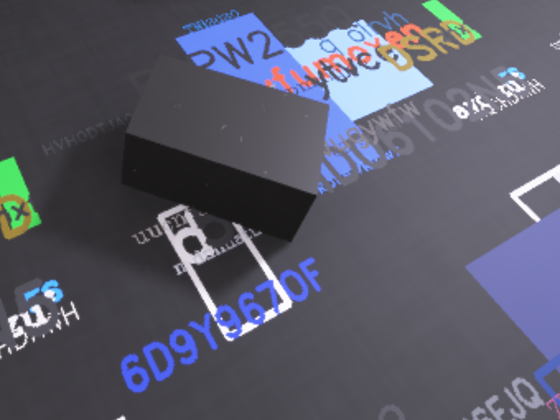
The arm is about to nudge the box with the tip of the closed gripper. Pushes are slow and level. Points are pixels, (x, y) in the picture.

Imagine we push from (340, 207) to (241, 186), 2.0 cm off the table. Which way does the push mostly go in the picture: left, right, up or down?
left

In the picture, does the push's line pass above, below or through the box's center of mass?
Below it

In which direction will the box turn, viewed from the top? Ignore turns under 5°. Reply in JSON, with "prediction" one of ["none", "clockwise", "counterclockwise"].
{"prediction": "clockwise"}
